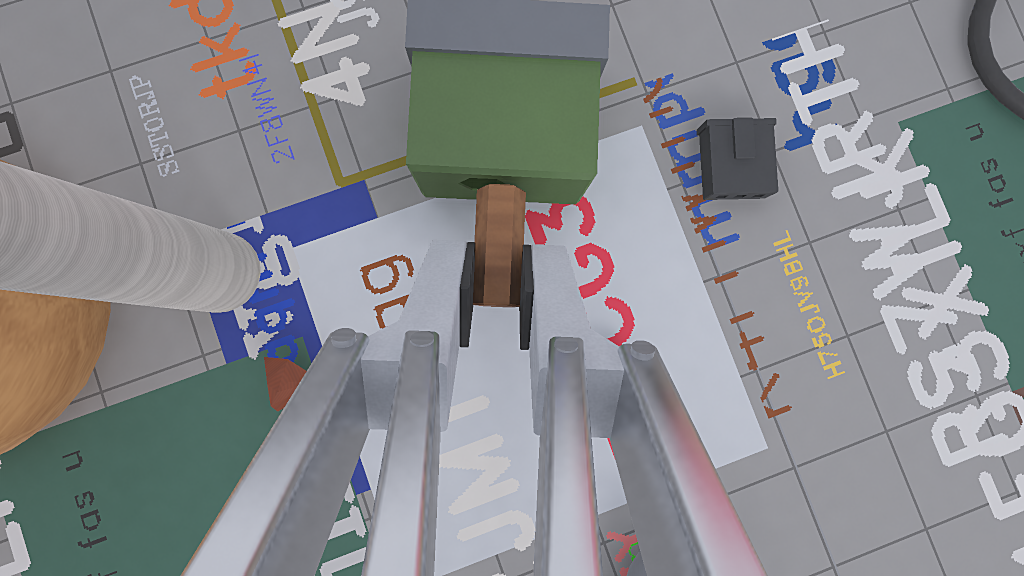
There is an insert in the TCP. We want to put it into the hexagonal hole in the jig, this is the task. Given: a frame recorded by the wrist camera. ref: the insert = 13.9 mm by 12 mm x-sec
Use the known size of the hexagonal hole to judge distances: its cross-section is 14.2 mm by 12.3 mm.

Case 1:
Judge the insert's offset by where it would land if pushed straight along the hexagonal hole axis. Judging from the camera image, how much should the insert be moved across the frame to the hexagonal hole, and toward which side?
5.1 mm toward the left
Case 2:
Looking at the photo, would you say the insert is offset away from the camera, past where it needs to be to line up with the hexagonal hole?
No
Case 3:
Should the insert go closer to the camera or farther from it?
Farther
